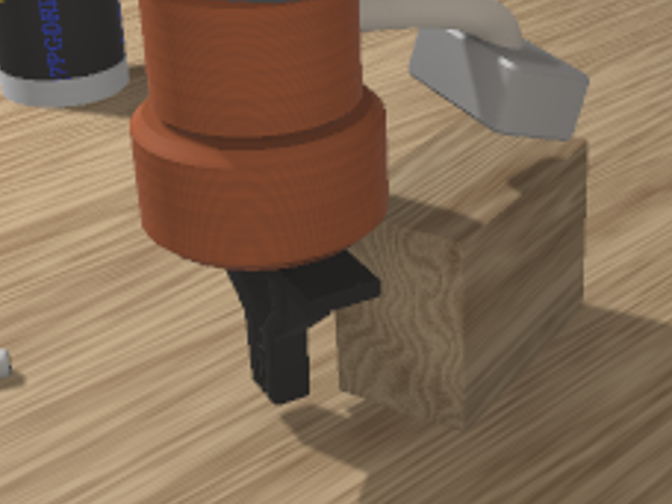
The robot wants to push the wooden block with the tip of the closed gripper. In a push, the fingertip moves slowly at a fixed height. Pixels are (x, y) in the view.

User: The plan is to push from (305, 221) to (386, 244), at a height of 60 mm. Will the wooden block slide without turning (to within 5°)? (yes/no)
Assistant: no
